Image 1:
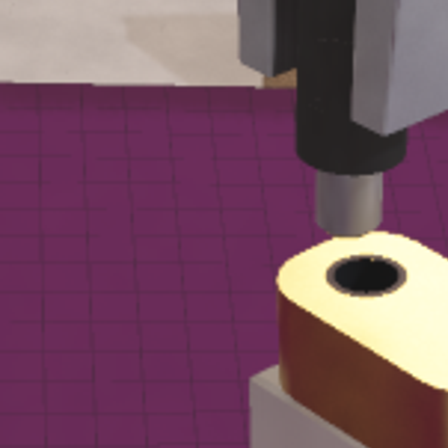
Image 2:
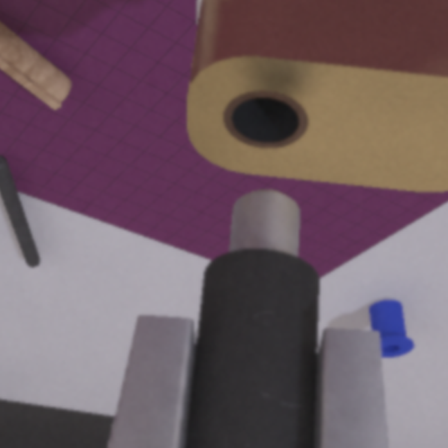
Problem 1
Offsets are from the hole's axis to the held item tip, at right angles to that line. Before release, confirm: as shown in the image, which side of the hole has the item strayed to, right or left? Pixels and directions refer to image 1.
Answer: Left
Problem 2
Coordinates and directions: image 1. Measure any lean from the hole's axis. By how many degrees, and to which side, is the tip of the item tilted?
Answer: 2° to the left
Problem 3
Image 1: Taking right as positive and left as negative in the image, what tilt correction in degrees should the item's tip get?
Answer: 2°
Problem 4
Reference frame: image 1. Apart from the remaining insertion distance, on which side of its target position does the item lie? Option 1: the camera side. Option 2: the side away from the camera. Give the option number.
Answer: 1
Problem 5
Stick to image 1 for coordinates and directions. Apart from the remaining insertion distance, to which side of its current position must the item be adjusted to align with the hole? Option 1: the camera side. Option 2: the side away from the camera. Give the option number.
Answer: 2
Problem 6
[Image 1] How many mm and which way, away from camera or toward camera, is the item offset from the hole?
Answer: 5 mm toward the camera.
